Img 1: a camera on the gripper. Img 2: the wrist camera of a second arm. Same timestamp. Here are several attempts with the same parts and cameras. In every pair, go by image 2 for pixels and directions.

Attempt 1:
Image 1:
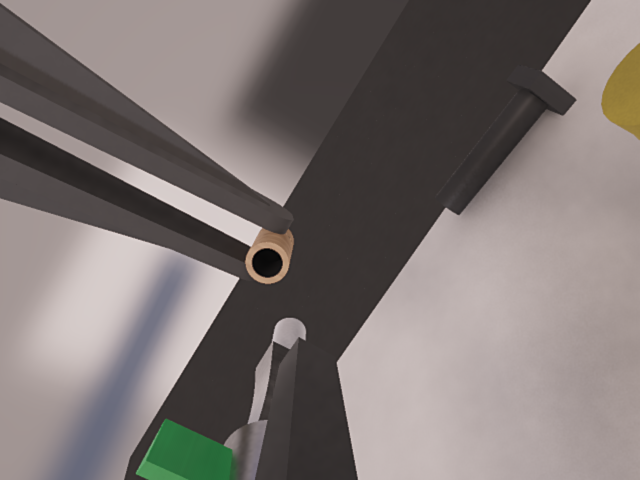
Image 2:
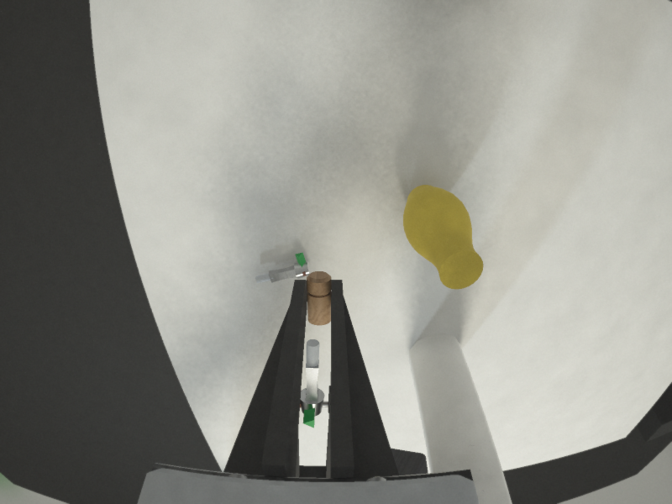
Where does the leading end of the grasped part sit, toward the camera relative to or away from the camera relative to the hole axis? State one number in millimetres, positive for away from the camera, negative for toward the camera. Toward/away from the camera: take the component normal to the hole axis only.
11.3
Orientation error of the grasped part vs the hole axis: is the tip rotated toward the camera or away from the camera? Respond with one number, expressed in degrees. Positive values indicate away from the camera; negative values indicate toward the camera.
-1.3

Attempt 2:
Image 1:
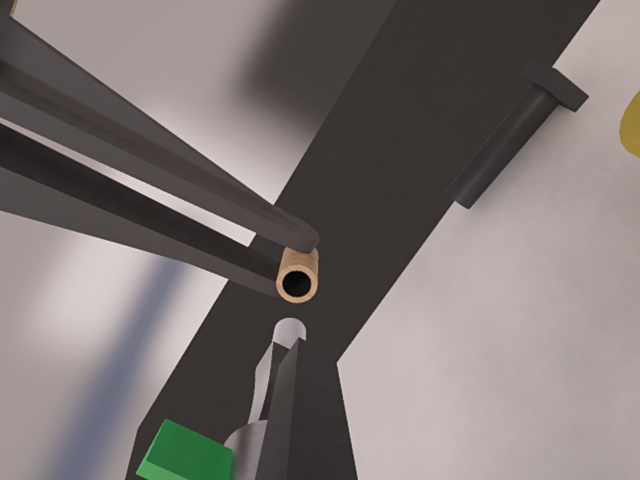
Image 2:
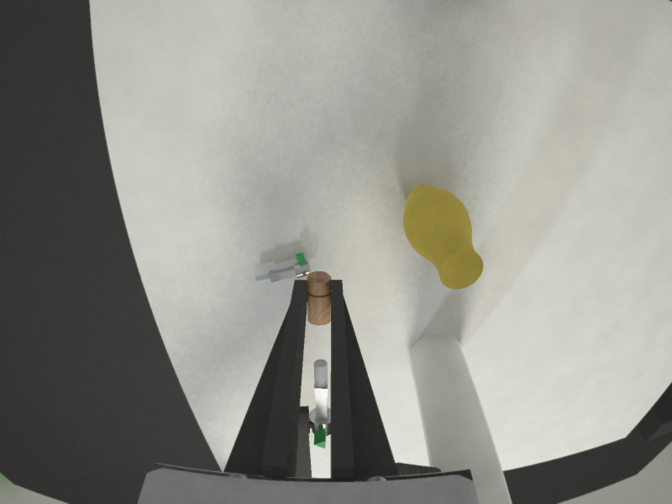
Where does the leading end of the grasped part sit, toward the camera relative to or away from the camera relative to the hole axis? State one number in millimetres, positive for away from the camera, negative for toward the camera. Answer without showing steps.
0.0
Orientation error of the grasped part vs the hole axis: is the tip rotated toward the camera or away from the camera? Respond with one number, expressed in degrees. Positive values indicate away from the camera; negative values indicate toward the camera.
0.0
